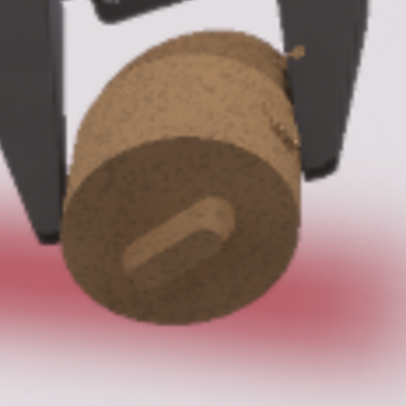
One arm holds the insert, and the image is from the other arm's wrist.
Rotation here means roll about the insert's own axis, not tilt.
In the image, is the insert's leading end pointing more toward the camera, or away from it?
Toward
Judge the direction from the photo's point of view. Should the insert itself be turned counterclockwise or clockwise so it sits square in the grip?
Clockwise
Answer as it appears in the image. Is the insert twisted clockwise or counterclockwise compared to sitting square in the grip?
Counterclockwise
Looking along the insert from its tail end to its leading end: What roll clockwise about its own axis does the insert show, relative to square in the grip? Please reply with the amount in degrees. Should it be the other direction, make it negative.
23
